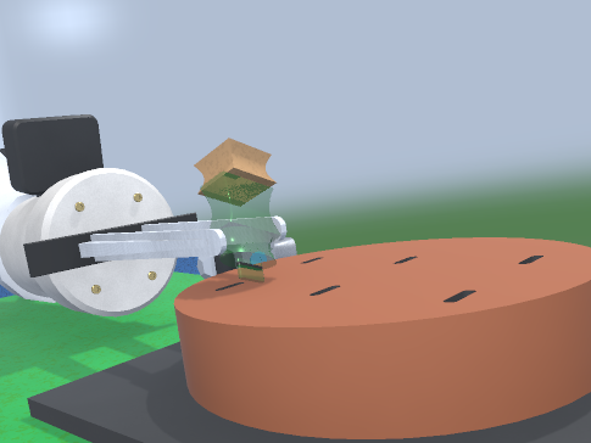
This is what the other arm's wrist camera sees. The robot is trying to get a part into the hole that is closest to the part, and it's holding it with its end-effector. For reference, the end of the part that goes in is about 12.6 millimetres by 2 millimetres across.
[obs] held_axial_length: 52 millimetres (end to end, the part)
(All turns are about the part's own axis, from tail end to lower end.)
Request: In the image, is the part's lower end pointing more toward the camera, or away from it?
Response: toward

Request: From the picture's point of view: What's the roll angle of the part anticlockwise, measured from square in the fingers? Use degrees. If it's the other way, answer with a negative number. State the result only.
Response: -13

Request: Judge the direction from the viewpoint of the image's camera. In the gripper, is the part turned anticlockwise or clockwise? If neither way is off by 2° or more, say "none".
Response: clockwise
